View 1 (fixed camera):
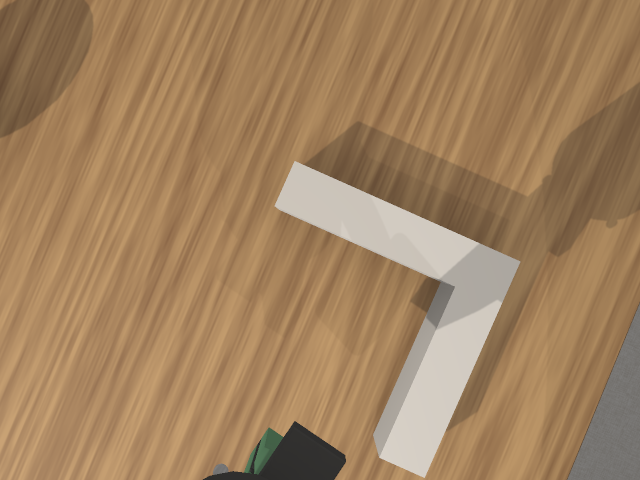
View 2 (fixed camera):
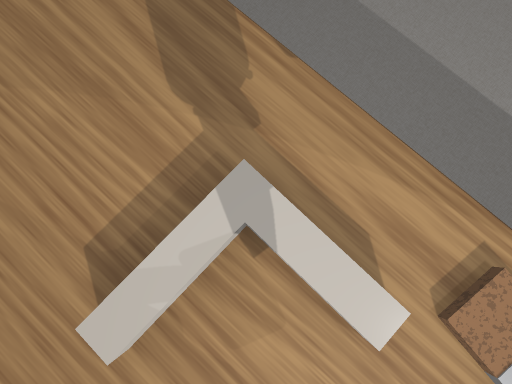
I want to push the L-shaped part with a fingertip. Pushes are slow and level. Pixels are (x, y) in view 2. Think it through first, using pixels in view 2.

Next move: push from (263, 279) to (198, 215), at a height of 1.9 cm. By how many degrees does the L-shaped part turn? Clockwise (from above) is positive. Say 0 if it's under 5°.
Center of mass: (243, 260)
The line of the push goes through the center of mass.
That leaves almost no lever to turn it.
Answer: 0
